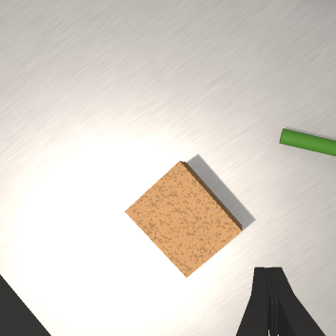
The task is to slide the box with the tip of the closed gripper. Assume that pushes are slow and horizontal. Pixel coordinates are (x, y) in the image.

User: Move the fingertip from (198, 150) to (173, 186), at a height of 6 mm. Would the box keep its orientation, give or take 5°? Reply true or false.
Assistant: false
